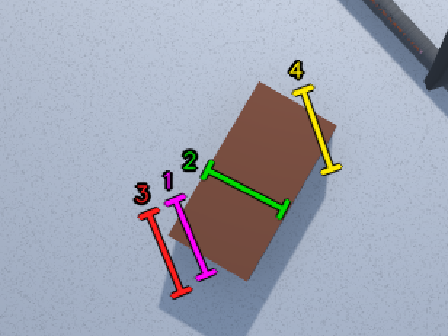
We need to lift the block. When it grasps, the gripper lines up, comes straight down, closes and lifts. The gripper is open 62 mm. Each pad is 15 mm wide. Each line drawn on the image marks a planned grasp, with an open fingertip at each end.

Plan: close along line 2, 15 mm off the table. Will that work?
No
